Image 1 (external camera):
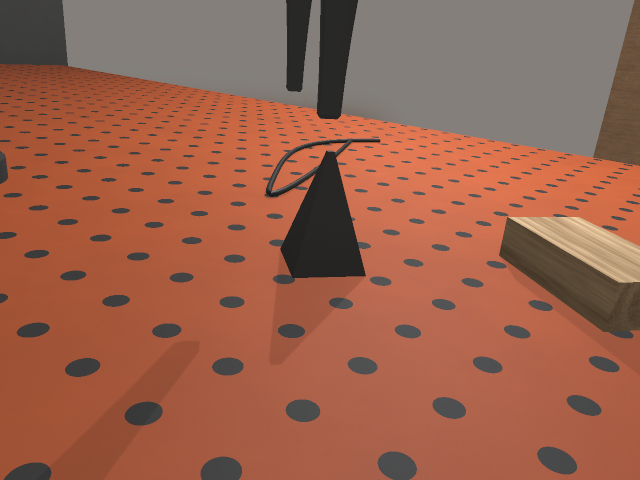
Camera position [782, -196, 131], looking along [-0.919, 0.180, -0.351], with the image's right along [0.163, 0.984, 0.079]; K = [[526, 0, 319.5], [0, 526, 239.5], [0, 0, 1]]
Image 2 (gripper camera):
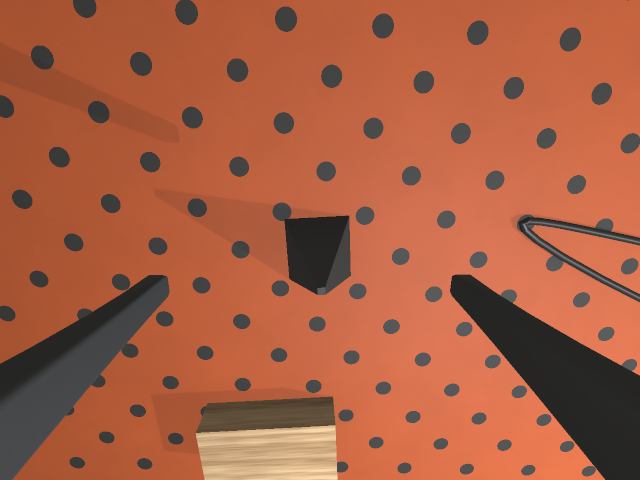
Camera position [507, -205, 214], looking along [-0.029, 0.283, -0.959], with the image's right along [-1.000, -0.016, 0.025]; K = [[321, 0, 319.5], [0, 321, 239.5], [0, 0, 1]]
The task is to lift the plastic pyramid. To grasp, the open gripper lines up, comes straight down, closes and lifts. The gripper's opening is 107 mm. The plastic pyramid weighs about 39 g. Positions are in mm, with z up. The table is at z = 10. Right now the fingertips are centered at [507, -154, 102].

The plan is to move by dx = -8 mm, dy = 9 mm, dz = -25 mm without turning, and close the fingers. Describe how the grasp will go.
The fingers miss it, and close on air.

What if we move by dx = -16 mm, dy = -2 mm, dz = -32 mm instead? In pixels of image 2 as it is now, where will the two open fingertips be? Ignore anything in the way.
[231, 252] and [456, 252]
